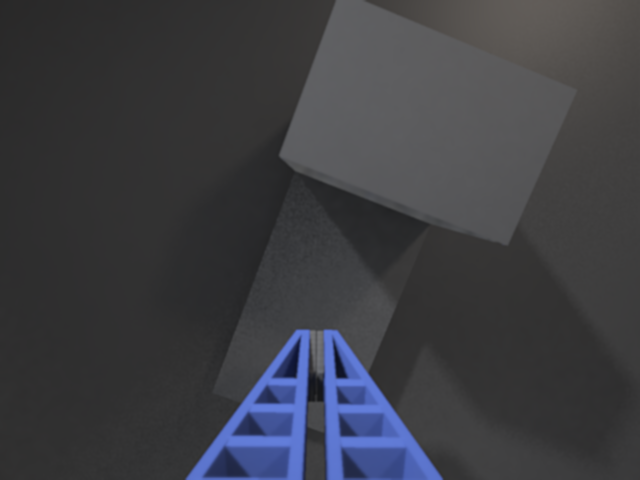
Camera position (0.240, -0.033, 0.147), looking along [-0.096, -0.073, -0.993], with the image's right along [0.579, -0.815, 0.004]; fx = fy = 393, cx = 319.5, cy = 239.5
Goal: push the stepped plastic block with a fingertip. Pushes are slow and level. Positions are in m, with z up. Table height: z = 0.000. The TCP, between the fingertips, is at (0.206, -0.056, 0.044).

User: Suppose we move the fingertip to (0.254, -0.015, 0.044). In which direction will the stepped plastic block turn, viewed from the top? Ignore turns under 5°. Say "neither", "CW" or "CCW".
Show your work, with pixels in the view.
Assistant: The push goes from (316, 344) to (296, 105).
In the view, it goes mostly up.
The center of mass is at (363, 208). Projected to the push's height, it's at (372, 211).
The push's line passes left of the center of mass.
Pushing up, left of the center of mass, turns it clockwise.
Answer: CW
